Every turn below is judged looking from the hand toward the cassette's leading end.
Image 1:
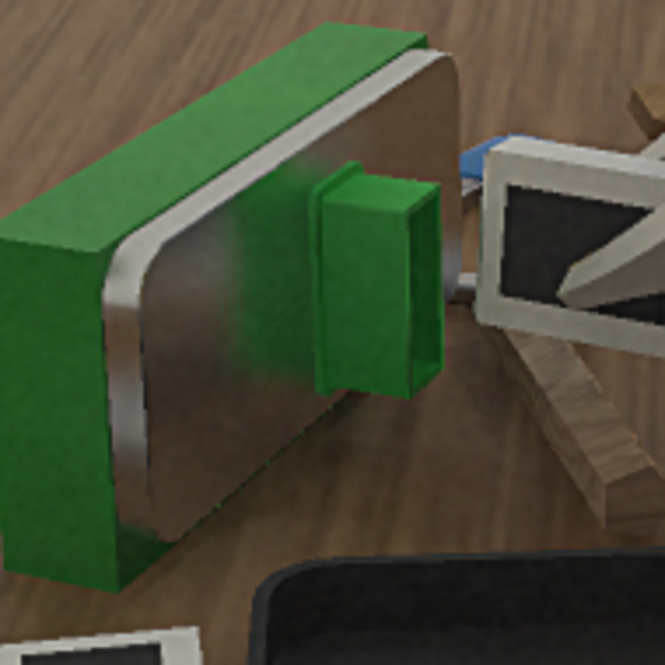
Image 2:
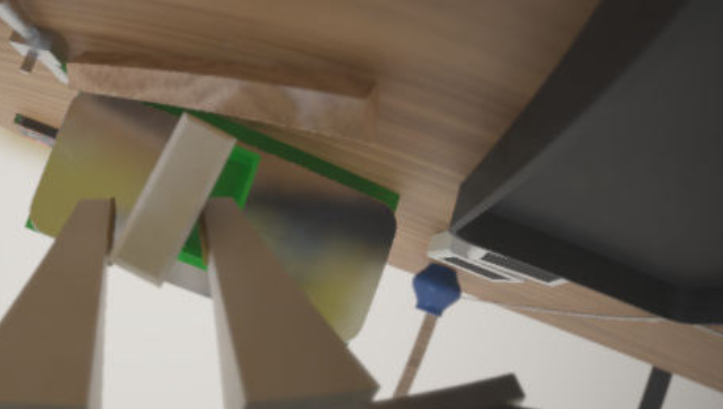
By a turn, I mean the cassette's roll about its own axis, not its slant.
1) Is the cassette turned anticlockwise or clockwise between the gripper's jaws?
Clockwise
